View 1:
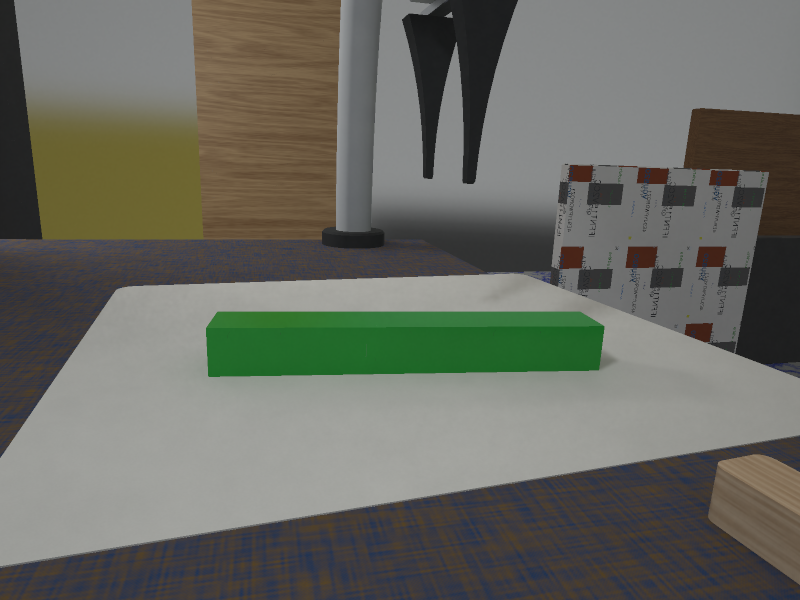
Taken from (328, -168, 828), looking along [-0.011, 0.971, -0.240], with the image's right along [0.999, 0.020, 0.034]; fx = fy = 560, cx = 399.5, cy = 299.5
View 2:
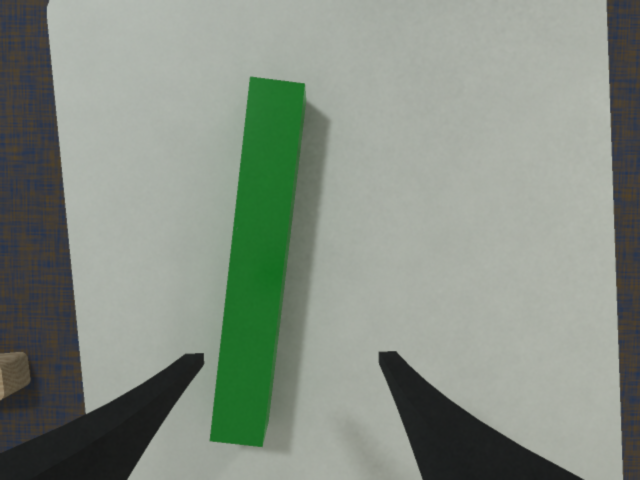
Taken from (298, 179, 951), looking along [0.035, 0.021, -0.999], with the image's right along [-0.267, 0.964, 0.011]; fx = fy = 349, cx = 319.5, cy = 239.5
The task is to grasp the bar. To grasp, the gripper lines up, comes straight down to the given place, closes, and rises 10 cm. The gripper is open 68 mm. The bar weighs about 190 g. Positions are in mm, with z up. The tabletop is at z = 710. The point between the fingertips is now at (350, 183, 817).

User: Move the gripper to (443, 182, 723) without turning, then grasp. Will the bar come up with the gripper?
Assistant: No.
